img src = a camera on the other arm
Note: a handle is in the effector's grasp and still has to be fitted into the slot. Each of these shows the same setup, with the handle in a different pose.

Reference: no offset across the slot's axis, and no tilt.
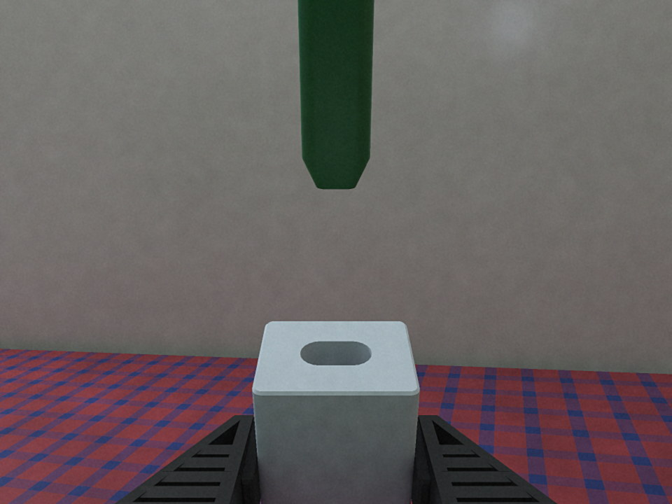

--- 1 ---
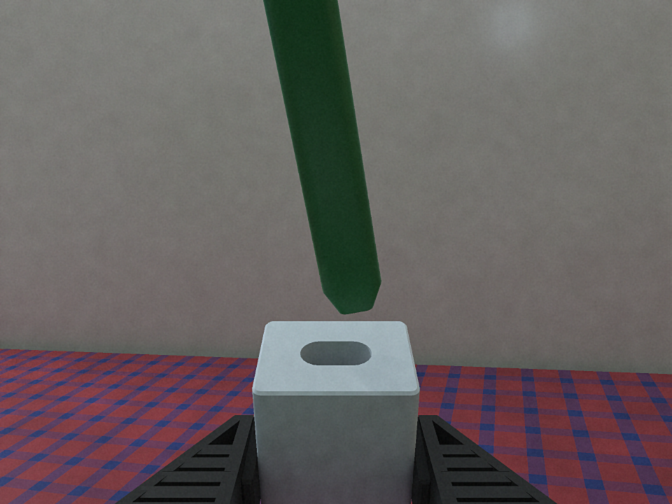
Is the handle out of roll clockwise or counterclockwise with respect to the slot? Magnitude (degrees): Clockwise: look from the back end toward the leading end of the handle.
counterclockwise, 3°

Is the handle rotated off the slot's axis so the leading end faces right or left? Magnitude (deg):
right, 10°

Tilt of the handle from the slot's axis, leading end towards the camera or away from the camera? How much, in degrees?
towards, 1°

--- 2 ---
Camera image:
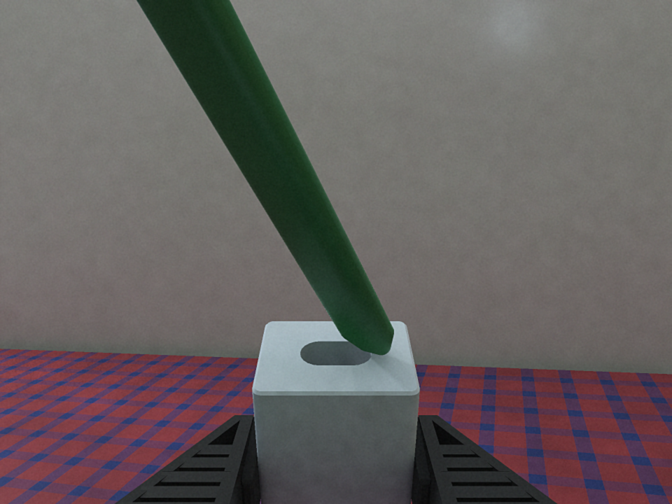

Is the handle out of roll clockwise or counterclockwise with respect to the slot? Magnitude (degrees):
clockwise, 33°

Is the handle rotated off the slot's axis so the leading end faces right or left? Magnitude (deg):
right, 20°

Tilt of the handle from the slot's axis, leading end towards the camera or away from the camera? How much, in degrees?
away, 20°

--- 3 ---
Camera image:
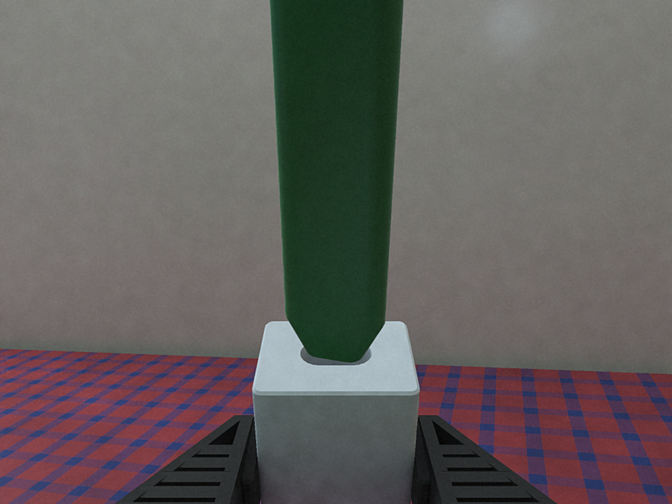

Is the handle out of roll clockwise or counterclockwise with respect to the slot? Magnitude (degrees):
clockwise, 13°

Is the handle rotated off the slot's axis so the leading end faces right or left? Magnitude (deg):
0°

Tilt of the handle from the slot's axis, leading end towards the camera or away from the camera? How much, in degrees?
away, 5°

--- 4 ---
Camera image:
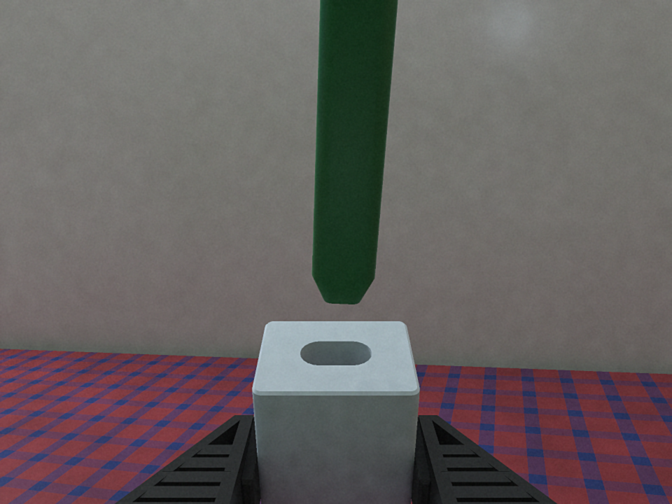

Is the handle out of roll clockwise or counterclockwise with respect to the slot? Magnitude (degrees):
0°

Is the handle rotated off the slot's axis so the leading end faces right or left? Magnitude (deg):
left, 3°

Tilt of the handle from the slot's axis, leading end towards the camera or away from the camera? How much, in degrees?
0°

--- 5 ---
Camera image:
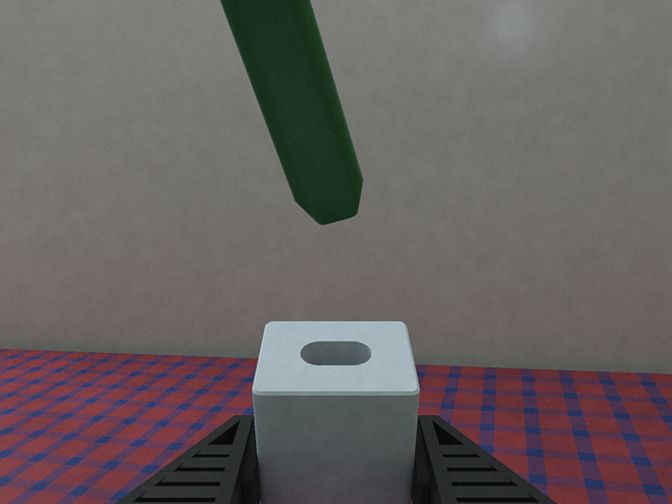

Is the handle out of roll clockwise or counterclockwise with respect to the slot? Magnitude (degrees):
0°

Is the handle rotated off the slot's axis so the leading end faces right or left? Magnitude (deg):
right, 17°

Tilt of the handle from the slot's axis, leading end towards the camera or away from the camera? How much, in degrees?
away, 6°

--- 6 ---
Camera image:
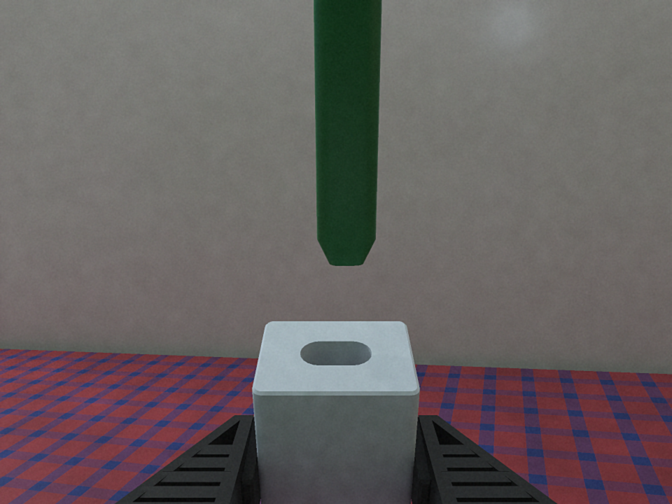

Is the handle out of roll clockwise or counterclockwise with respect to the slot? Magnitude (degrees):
counterclockwise, 1°

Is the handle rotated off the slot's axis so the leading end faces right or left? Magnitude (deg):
0°

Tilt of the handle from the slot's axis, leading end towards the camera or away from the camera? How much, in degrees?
towards, 4°

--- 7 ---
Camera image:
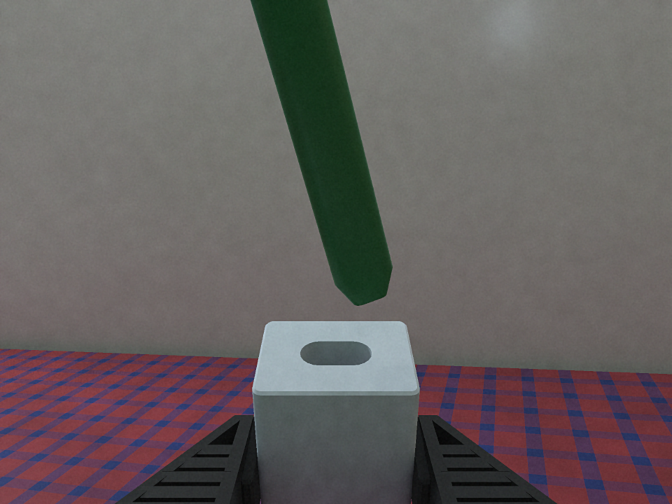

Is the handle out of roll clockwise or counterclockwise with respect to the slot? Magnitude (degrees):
counterclockwise, 14°

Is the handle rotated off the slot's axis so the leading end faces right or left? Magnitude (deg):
right, 15°

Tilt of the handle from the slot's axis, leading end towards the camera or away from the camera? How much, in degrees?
0°
